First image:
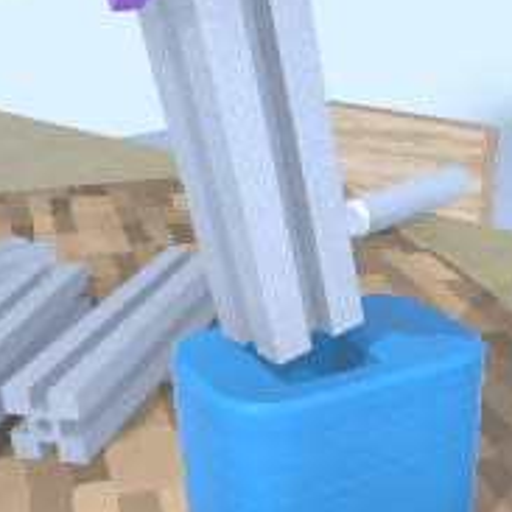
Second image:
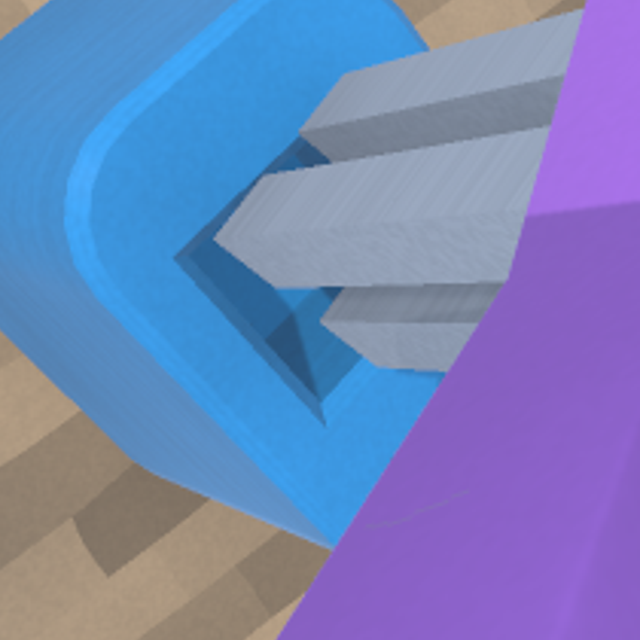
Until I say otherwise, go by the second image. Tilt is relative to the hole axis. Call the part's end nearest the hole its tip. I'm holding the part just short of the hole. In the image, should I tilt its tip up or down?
Up

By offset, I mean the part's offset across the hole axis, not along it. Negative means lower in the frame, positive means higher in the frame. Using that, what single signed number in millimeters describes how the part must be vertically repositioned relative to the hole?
-4 mm

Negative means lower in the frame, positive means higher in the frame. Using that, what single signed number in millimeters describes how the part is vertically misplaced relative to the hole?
+4 mm

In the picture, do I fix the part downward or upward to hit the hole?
Fix it downward in the picture.

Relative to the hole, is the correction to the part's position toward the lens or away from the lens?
Away from the lens

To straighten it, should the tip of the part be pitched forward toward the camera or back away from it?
The tip should be pitched forward toward the camera.

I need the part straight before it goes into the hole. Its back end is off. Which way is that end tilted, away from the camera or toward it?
Toward the camera.

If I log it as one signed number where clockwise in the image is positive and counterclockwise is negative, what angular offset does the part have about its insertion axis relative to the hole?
-8°
